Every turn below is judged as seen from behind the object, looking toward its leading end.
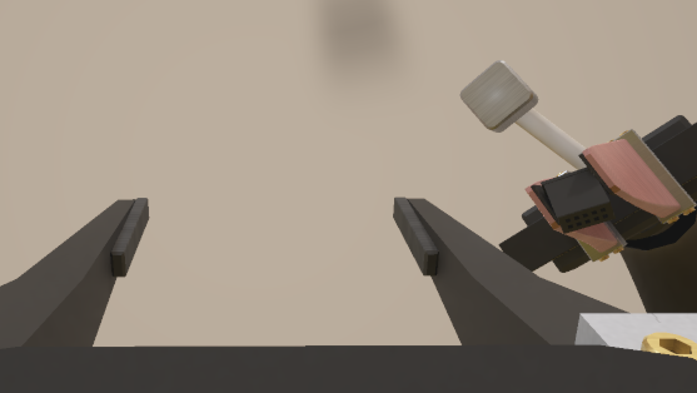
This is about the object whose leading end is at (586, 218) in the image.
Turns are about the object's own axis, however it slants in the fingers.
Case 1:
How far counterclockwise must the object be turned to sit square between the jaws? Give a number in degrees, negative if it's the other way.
-18
